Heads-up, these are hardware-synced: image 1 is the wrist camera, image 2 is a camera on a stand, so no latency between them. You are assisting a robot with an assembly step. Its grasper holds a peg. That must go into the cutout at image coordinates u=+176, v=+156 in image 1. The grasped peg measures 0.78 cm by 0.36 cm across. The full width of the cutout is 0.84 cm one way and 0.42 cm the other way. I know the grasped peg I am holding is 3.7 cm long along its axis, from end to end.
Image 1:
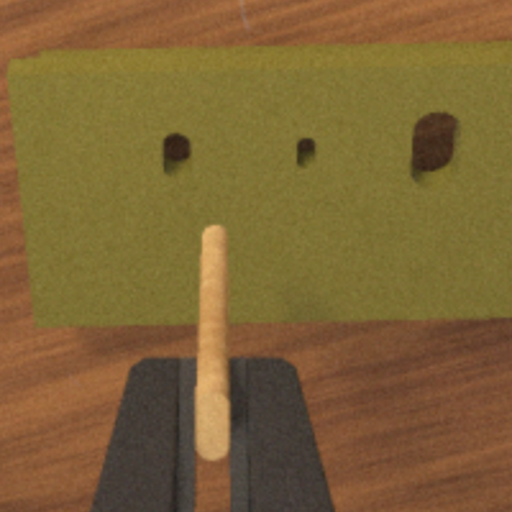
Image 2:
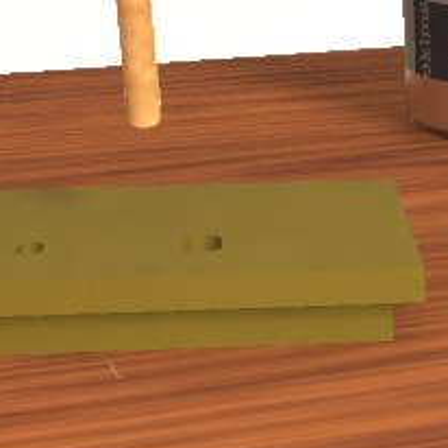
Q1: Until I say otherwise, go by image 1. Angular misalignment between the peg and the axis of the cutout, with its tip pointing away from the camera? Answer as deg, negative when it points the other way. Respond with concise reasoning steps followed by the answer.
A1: Tip at (215, 252)
30 mm back along its center line: (213, 385)
If it were straight, that would be at (214, 449)
The difference has a component of 53.8 px closer to the camera
At about 6.24 px/mm, that's 53.8 / 6.24 = 8.6 mm
Its tail end leans asin(8.6 / 30) = 17° that way, so its tip points farther from the camera
Answer: 17
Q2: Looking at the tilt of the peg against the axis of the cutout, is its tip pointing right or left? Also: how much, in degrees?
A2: Right, 1°
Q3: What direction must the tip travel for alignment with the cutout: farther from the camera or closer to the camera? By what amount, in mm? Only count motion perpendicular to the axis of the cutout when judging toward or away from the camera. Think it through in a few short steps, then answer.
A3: Image 1: tip at (215, 252), cutout at (176, 156)
Image 2: tip at (143, 111), cutout at (203, 243)
Let g be the gap along the axis, d the offset away from image 1's camera, and s the offset to the right in image 1
s ≈ 5.8 mm
In image 1 it looks 12.5 mm out along the axis: 0.65 g + 0.76 d - 0.02 s = 12.5
In image 2 it looks 14.5 mm out along the axis: 0.98 g + 0.21 d + 0.01 s = 14.5
Solving: g = 13.7 mm, d = 4.9 mm
Answer: Closer, 4.9 mm
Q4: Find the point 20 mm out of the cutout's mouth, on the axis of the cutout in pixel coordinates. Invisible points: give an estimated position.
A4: (171, 258)
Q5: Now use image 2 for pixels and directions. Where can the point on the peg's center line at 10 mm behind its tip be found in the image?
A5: (135, 25)
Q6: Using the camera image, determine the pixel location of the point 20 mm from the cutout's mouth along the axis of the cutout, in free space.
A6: (189, 58)
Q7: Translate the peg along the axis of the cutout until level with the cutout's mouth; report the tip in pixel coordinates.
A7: (153, 234)
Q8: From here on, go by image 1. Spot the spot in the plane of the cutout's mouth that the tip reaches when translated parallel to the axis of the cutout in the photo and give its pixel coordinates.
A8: (215, 183)
